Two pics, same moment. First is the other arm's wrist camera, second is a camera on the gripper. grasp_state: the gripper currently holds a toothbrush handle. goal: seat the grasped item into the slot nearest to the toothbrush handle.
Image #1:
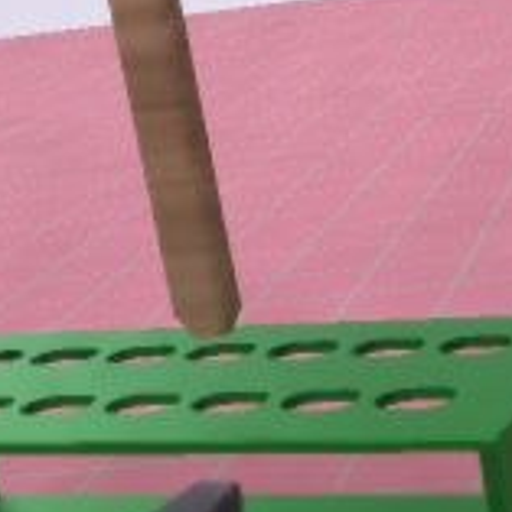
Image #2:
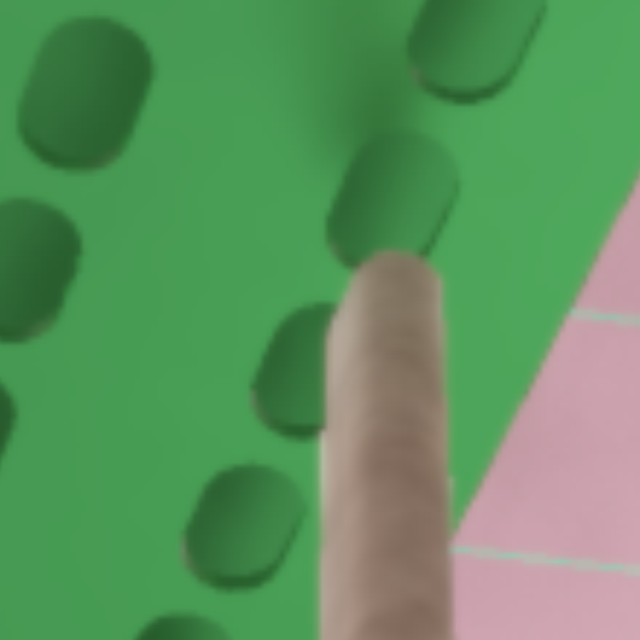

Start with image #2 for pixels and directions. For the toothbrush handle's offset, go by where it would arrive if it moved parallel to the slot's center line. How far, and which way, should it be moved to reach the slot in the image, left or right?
0.7 mm right
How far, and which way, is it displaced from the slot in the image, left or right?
0.7 mm left
